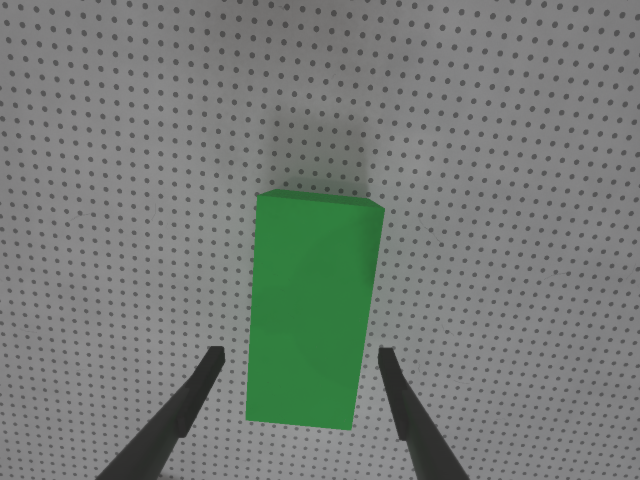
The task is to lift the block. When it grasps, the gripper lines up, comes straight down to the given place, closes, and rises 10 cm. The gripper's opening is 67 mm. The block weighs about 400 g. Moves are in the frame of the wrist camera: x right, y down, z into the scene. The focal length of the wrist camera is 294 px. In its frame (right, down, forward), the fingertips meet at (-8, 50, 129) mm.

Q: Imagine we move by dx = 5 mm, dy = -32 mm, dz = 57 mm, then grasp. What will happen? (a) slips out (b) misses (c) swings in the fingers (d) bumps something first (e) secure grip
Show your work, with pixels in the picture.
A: Open fingertips: (261, 268) and (367, 269)
Their height above the table: 21 mm
Way in: clear.
The fingers overlap it by 35 mm from their tips.
Width at the pads: 62 mm
Once gripped, the pads press on it about 5° from head-on.
Weight: about 400 g
Center of mass: (311, 301), 19 mm horizontally from the middle of where it's gripped
The pads can hold that.
Answer: e
